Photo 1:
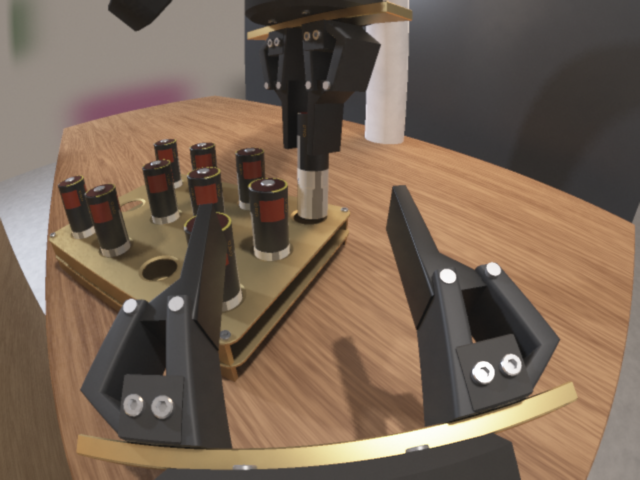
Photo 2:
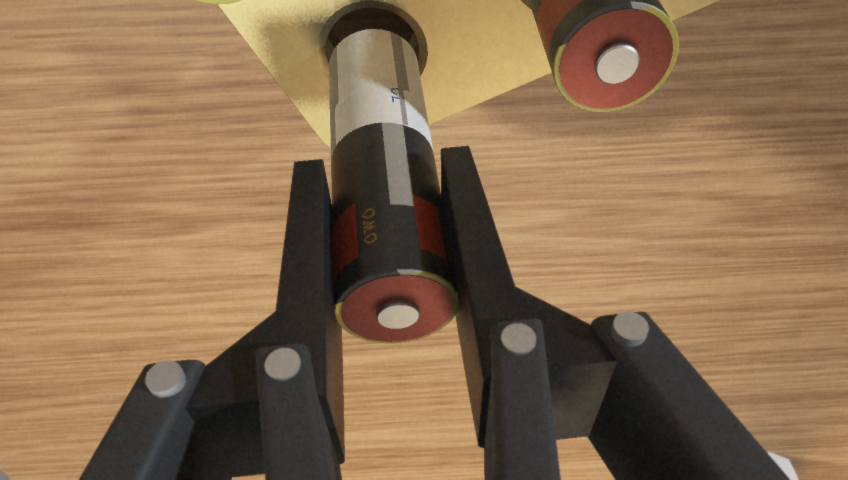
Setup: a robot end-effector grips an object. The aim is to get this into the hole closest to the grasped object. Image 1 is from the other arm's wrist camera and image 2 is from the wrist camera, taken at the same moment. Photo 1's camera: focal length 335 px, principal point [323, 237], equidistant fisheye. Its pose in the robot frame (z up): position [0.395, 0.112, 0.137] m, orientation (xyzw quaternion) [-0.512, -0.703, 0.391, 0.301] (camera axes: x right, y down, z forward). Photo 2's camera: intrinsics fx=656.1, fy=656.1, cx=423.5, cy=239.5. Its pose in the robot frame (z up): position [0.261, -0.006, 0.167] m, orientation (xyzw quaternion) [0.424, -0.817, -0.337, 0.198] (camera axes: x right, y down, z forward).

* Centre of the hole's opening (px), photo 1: [308, 216]
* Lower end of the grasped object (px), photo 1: [312, 213]
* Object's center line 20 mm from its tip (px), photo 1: [312, 186]
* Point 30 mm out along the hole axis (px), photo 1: [309, 175]
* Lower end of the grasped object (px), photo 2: [373, 68]
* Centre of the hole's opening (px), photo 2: [372, 53]
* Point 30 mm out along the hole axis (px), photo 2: [370, 130]
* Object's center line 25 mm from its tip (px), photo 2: [380, 136]
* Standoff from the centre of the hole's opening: 0.9 mm
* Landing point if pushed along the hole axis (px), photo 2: [373, 66]
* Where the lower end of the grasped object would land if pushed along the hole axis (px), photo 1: [312, 214]

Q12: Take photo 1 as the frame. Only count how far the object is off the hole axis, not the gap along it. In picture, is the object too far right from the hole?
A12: Yes

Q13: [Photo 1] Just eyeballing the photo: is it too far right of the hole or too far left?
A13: It's too far right.

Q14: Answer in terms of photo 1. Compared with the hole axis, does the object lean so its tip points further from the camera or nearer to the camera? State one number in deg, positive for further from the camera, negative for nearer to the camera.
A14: -5

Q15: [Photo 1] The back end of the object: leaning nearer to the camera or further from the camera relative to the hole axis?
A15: Further

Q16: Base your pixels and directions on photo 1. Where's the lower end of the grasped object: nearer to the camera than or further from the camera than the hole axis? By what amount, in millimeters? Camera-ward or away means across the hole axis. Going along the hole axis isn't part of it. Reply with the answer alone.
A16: 2.1 mm further

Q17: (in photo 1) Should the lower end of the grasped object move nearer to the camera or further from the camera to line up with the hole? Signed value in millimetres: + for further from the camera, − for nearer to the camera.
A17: -2.1
